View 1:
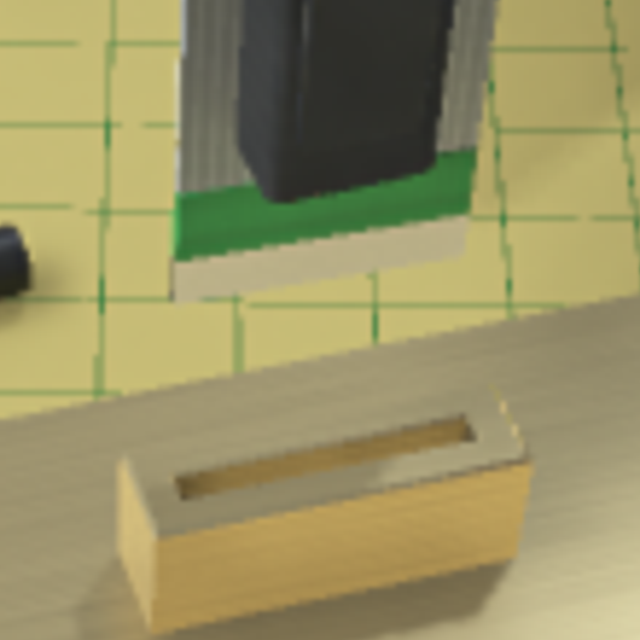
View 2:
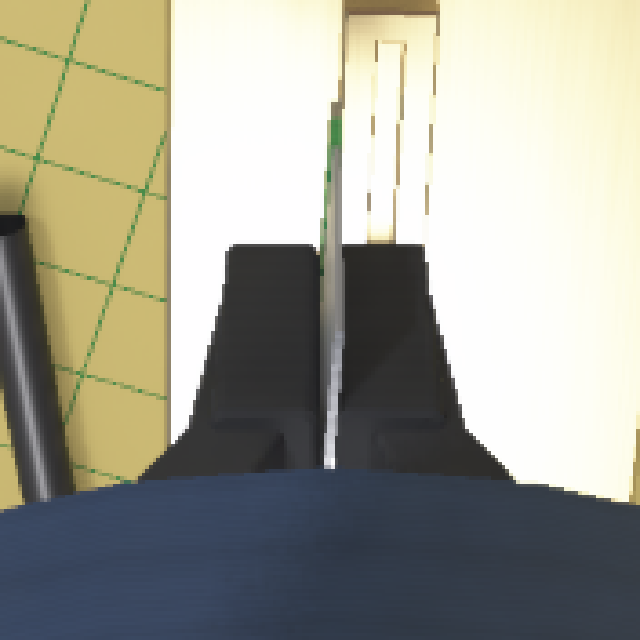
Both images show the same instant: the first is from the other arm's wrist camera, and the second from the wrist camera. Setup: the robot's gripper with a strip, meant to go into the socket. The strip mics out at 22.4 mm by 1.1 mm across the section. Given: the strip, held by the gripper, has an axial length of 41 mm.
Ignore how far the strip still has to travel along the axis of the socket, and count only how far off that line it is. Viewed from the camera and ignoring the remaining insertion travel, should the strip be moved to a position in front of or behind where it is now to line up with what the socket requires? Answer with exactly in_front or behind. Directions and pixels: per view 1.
in_front

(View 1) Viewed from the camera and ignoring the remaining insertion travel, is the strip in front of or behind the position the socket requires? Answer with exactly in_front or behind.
behind

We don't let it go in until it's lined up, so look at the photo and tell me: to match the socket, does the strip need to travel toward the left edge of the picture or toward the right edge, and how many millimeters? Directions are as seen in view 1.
Toward the right edge, 2.0 mm

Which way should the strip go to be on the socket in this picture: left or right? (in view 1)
right

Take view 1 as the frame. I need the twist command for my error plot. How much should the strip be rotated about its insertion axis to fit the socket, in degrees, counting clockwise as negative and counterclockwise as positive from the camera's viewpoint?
2°

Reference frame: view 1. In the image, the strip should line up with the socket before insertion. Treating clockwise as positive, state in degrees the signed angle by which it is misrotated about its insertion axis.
+2°

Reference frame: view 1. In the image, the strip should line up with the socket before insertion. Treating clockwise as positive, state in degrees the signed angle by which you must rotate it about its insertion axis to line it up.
-2°

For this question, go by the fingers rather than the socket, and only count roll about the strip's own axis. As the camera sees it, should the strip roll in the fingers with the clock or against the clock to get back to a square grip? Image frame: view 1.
against the clock

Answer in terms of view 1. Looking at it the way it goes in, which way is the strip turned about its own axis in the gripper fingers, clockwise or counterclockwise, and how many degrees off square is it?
4° clockwise

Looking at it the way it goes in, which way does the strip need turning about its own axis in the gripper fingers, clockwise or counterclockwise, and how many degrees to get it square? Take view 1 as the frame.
4° counterclockwise
